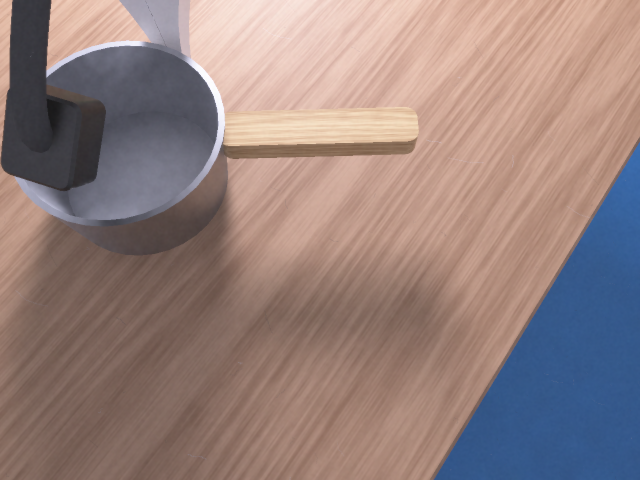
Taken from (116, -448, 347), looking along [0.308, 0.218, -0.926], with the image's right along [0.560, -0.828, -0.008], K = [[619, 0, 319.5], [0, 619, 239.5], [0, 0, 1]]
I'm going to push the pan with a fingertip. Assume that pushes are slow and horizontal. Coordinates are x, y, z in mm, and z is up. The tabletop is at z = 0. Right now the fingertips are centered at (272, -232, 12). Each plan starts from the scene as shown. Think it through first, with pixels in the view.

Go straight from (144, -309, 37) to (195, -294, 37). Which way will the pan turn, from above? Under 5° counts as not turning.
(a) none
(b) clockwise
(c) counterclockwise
Center of mass: (148, 160)
Path: (136, 283) to (175, 198)
Looking along the push, its line passes 30 mm right of the center of mass.
Pushing on the right turns it counterclockwise.
Answer: c

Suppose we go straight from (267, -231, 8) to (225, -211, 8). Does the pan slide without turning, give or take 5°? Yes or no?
Center of mass: (148, 160)
Path: (179, 87) to (114, 118)
Looking along the push, its line passes 50 mm right of the center of mass.
Pushing on the right turns it counterclockwise.
Answer: No
